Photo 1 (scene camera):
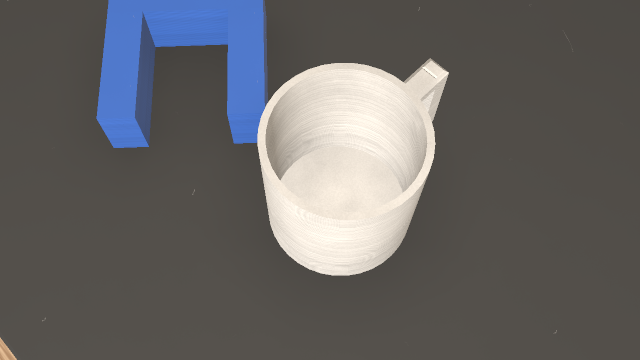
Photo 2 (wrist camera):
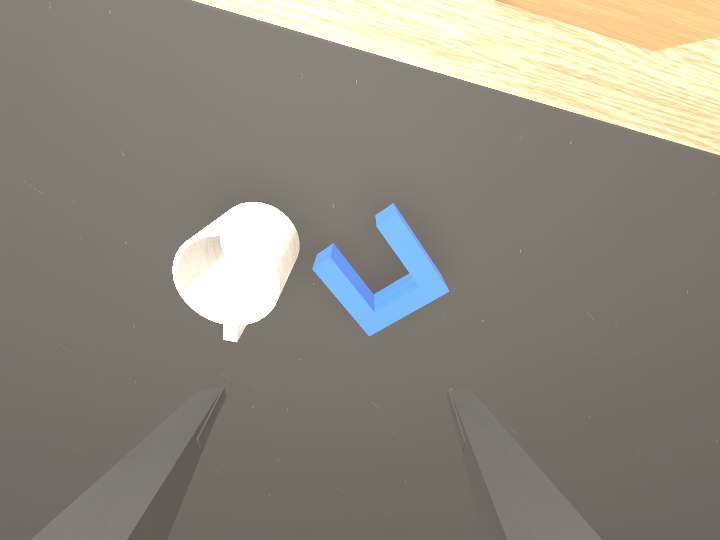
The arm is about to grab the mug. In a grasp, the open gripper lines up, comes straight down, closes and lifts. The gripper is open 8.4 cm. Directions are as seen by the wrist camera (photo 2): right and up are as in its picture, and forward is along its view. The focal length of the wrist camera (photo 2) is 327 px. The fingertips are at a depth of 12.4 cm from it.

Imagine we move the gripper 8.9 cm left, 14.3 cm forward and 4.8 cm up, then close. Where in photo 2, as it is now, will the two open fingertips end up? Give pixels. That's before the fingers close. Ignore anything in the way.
(189, 268) and (291, 268)

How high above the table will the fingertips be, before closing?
5.1 cm

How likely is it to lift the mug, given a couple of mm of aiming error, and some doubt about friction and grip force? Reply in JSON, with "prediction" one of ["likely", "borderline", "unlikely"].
{"prediction": "likely"}
